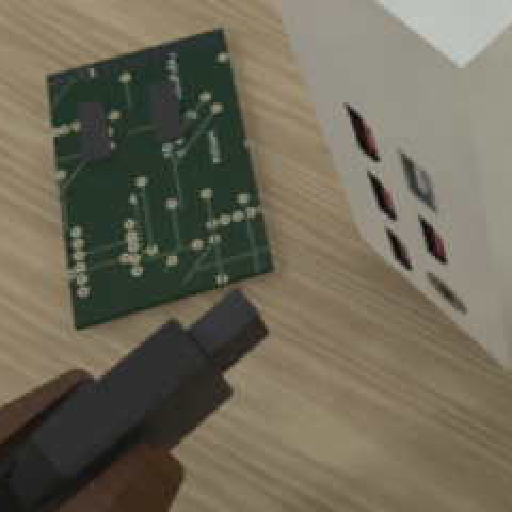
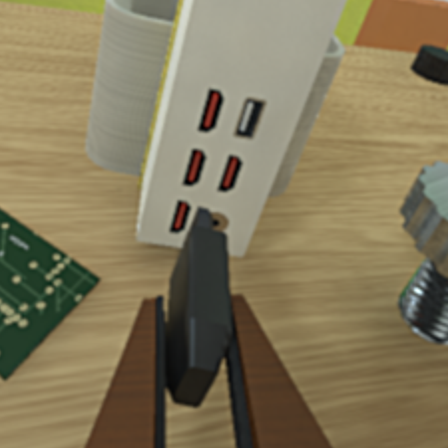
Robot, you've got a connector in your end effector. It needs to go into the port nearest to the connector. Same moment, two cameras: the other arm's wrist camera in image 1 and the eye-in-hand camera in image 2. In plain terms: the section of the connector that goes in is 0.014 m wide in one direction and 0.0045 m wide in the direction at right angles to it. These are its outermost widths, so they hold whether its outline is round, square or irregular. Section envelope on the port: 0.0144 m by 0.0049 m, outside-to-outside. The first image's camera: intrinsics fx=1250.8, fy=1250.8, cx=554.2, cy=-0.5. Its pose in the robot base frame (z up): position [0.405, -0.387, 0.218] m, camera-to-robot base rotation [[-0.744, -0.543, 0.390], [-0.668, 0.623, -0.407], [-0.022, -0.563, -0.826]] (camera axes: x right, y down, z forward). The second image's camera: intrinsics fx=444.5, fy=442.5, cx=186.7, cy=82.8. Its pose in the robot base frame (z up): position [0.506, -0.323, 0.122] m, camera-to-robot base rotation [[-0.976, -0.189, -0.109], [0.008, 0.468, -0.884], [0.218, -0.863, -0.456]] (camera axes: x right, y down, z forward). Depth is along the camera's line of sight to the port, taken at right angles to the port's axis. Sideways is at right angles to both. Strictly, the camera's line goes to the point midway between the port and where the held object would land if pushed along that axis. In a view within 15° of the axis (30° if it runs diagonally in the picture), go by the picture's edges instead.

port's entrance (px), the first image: (383, 198)
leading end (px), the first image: (255, 312)
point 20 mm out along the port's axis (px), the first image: (286, 290)
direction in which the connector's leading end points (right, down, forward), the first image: [0.71, -0.59, 0.39]
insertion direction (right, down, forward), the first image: [0.67, -0.62, 0.41]
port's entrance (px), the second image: (194, 168)
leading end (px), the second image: (198, 227)
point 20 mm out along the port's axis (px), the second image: (196, 216)
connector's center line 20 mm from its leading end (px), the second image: (196, 298)
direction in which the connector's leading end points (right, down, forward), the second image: [0.04, -0.46, 0.89]
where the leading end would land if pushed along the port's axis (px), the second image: (195, 163)
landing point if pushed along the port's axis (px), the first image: (381, 193)

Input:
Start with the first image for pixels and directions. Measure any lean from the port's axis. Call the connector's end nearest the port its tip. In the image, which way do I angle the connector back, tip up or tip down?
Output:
Tip up

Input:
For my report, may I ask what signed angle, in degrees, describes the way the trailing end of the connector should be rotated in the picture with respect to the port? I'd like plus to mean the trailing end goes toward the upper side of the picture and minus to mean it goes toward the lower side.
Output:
-2.8°

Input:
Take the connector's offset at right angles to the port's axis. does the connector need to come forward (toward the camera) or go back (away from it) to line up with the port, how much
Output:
back, 2 mm

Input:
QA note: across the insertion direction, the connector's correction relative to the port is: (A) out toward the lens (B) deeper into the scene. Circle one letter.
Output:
B

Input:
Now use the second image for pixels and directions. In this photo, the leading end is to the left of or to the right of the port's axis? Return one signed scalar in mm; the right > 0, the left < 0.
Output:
0
